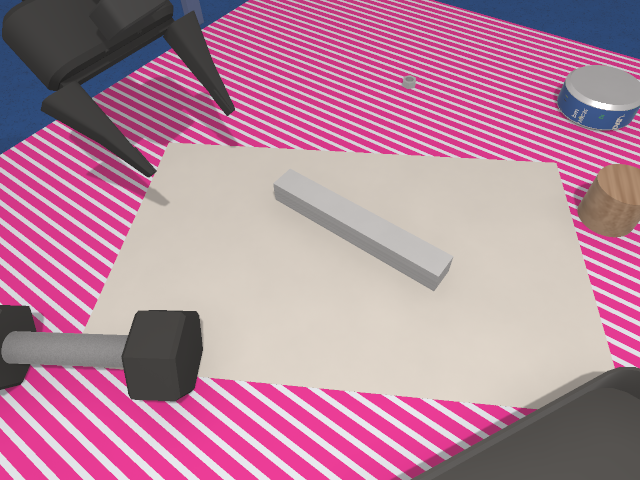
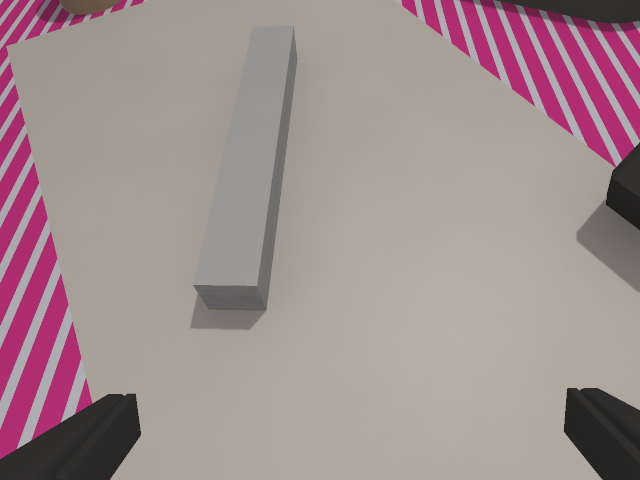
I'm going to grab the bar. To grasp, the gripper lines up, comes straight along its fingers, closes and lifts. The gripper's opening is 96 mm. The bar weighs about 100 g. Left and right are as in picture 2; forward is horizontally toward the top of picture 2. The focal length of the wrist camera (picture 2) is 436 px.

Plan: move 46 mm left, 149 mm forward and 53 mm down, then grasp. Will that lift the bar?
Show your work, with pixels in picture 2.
Open fingertips: [158, 139] and [340, 131]
Their height above the table: 20 mm
Way in: clear.
The fingers overlap it by 10 mm from their tips.
Width at the pads: 26 mm
Once gripped, the pads press on it head-on.
Weight: about 100 g
Center of mass: [258, 143]
The pads can hold that.
Answer: Yes
